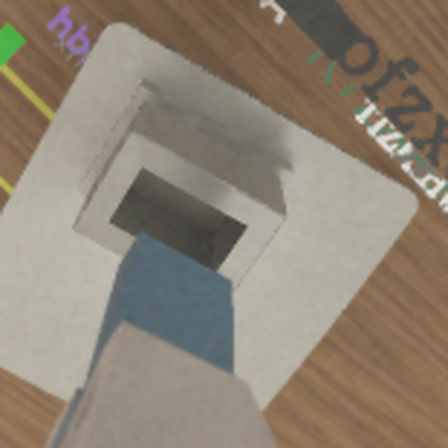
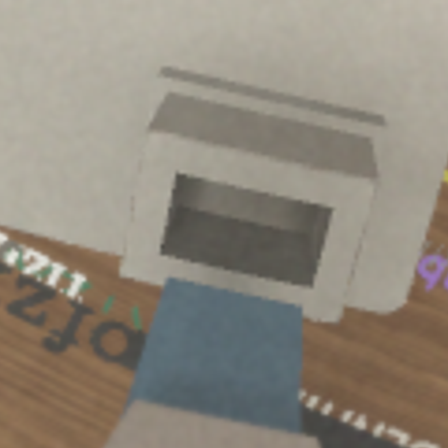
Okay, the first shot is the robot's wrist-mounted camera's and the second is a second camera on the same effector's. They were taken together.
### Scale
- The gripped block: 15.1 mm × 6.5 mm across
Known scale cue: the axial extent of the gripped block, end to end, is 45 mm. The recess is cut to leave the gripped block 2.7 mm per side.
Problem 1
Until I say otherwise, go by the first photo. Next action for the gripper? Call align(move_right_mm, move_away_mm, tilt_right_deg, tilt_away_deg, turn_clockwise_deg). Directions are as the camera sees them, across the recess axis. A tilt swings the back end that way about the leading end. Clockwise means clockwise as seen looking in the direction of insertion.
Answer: align(-0.8, 1.6, 0, 0, 0)

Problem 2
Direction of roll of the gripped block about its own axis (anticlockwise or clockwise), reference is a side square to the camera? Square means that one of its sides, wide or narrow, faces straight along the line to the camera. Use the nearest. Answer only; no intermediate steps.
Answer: Clockwise
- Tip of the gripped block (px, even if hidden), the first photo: (176, 270)
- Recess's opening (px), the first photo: (177, 224)
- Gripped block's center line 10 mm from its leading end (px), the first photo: (171, 305)
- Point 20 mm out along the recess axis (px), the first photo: (169, 281)
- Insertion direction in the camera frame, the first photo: [0.00, -0.19, 0.98]
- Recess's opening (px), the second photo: (245, 232)
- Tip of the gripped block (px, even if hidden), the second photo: (229, 312)
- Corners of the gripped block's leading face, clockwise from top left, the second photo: (174, 281), (293, 307), (283, 342), (167, 317)
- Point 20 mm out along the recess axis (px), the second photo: (233, 301)
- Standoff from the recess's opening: 19 mm
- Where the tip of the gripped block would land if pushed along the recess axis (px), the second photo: (241, 243)
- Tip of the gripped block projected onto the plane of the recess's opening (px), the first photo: (183, 217)

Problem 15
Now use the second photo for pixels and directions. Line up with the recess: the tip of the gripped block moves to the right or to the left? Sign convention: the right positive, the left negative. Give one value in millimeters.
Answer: 0
